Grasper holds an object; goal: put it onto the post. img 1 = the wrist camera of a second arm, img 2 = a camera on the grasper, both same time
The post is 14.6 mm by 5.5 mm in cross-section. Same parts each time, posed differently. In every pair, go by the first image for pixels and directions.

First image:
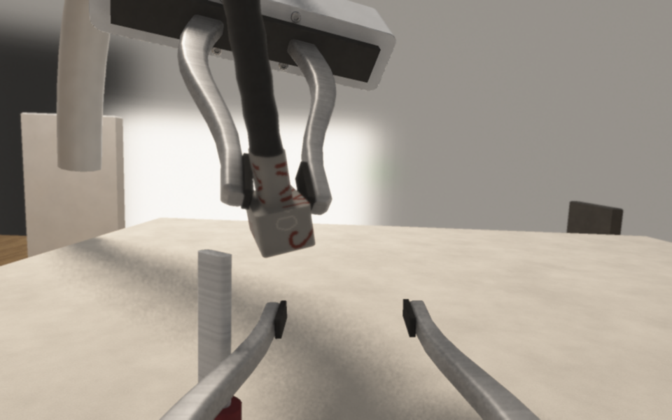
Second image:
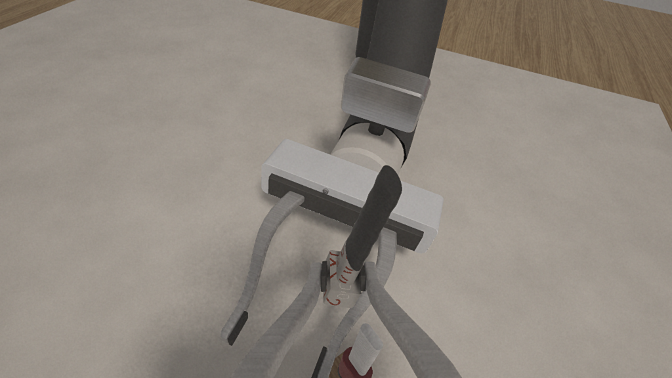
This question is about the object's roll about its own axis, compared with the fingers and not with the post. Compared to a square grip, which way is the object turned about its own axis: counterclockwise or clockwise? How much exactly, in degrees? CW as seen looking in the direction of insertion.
1.9° counterclockwise
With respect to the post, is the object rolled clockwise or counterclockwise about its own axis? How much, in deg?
36.7° clockwise
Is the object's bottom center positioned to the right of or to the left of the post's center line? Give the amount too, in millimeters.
21 mm right
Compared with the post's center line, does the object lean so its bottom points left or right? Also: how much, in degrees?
10.8° right

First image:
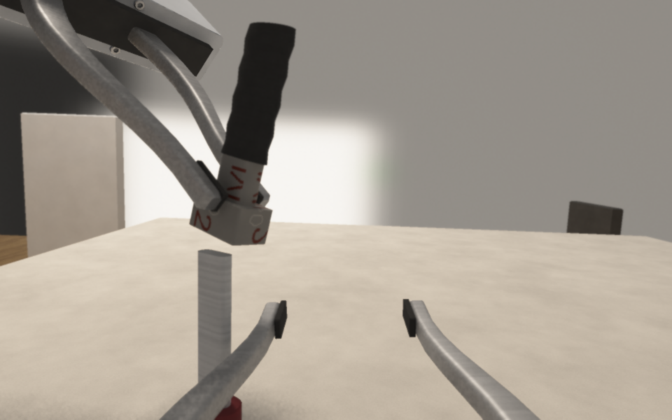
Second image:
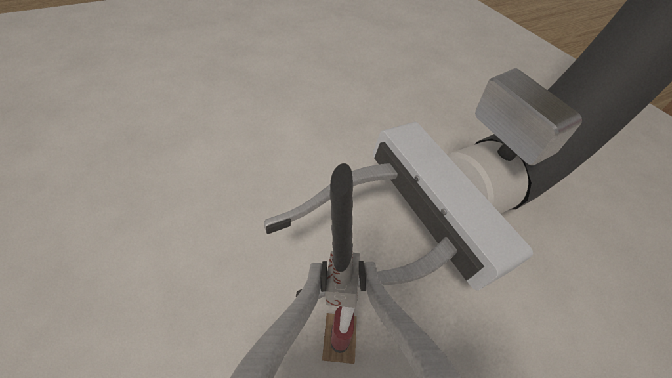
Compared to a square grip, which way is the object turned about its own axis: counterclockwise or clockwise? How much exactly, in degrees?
6.6° clockwise
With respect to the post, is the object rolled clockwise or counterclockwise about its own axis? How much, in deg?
2.3° clockwise
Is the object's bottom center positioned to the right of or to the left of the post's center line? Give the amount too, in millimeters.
4 mm right
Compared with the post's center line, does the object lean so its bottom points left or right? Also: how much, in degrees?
11.2° left
